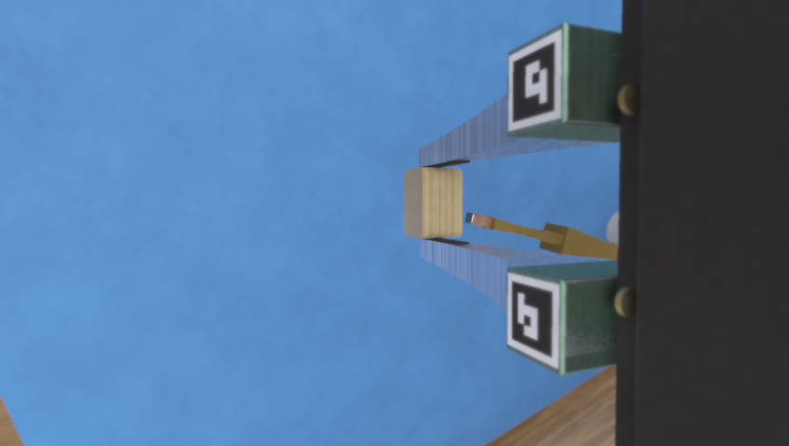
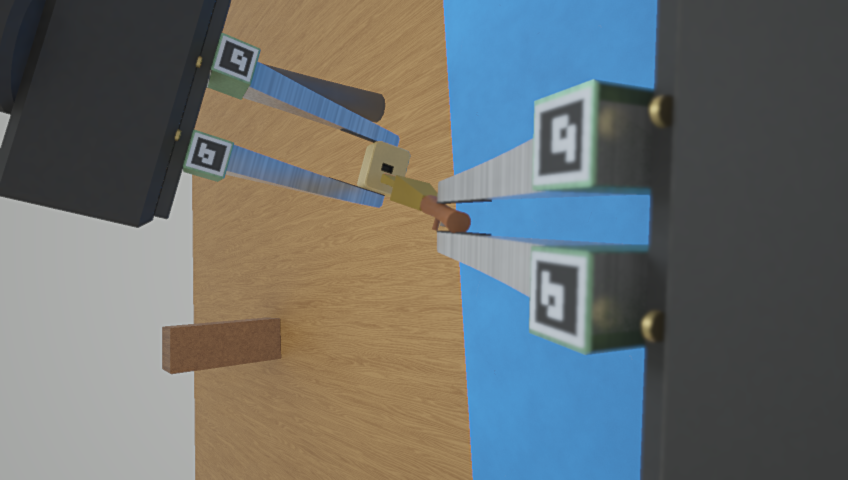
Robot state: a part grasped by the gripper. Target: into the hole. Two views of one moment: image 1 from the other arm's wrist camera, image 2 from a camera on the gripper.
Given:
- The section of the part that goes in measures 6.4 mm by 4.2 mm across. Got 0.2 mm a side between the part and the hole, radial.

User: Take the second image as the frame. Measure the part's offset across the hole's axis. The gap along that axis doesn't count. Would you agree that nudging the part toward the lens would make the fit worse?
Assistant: Yes

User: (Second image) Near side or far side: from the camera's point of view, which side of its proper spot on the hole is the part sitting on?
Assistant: Near side

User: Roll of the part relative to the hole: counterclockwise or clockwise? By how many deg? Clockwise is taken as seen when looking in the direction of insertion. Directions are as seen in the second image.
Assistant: 4° counterclockwise

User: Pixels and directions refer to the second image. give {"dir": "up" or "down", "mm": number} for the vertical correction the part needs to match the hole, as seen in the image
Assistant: {"dir": "up", "mm": 5}

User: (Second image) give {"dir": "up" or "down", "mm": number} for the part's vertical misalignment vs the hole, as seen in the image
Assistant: {"dir": "down", "mm": 5}

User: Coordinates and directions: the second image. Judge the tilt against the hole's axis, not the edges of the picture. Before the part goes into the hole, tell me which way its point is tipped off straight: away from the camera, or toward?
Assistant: Away

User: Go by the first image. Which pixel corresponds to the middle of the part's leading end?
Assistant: (468, 217)

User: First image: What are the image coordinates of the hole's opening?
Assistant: (451, 202)

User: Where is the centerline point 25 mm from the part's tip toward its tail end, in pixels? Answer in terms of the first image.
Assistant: (523, 230)

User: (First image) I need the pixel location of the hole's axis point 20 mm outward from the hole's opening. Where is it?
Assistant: (497, 202)

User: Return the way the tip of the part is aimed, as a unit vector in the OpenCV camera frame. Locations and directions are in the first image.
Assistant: [-0.94, -0.21, -0.28]

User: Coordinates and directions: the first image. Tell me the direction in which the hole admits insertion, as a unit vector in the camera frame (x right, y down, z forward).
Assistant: [-0.95, 0.02, -0.30]

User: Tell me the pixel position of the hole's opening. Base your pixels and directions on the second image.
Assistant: (387, 168)

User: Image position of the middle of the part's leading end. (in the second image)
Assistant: (388, 178)

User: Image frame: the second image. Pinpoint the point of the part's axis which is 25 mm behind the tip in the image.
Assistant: (401, 186)

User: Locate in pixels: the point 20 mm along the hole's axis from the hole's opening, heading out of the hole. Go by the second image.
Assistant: (400, 165)

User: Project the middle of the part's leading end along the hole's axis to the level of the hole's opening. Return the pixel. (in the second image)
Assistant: (384, 179)

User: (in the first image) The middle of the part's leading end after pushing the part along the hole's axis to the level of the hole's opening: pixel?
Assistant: (452, 218)
